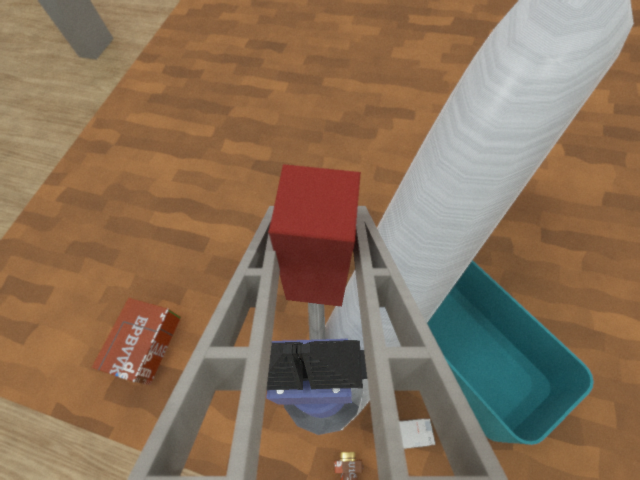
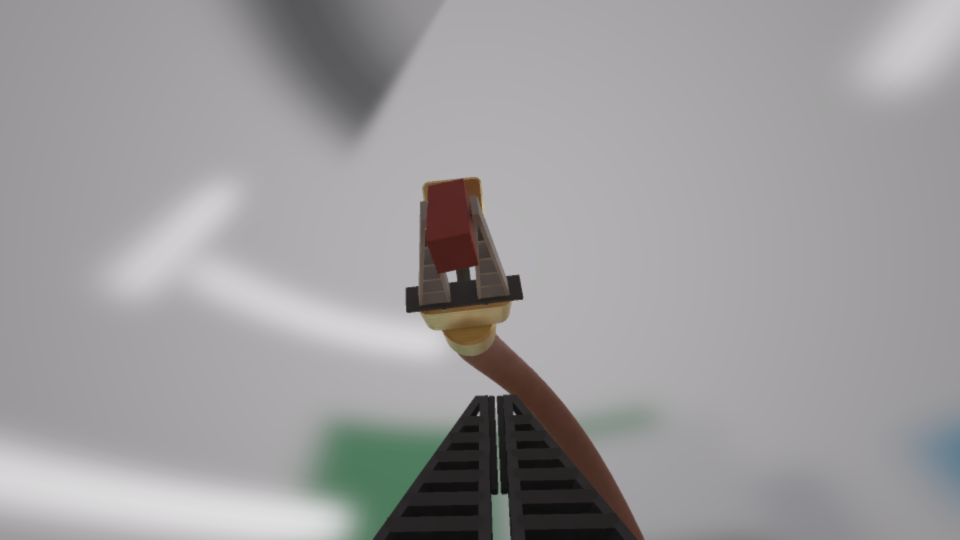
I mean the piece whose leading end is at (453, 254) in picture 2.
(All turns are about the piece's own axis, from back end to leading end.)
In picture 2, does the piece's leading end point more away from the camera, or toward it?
Toward

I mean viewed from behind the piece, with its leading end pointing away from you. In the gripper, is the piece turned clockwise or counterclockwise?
Clockwise
